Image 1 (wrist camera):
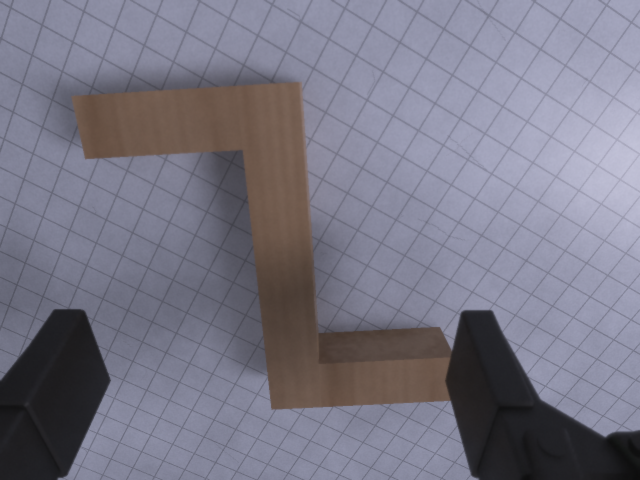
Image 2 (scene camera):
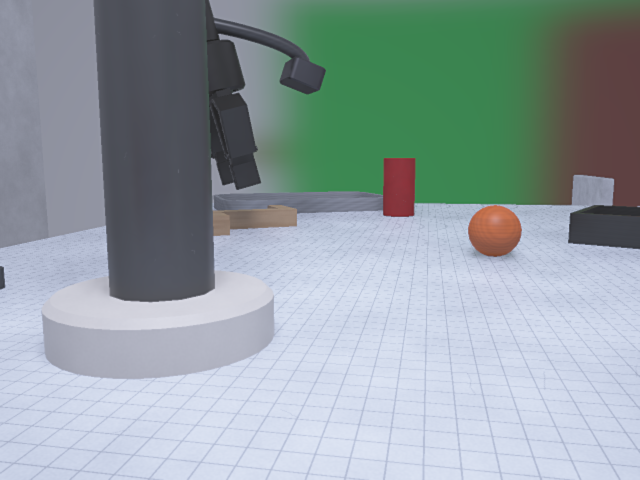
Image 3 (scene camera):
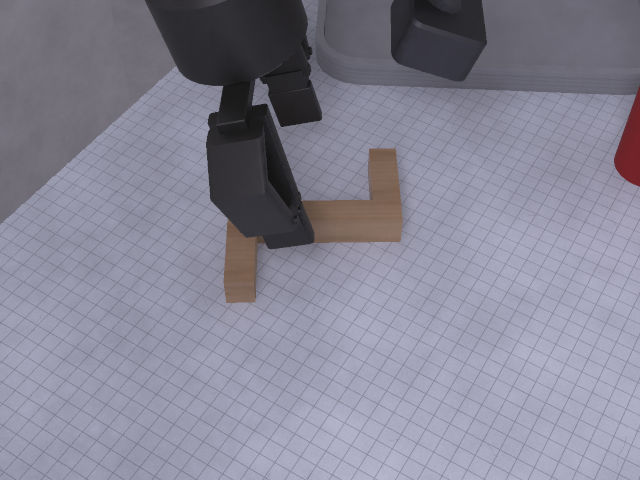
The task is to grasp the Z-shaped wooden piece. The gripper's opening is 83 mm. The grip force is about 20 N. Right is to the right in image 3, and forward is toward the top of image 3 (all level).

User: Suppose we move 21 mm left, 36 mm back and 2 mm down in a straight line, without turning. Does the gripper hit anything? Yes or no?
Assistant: No
